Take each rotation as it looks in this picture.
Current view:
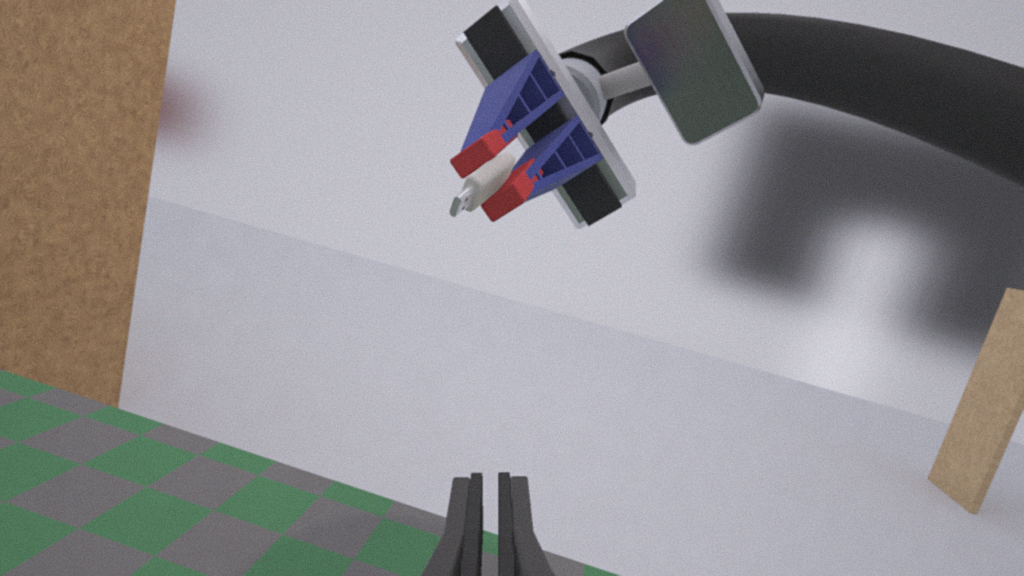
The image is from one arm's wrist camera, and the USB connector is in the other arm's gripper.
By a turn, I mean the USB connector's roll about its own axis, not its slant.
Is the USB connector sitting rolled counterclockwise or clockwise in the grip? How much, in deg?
Counterclockwise, 26°
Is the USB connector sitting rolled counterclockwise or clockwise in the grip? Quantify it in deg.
Counterclockwise, 26°
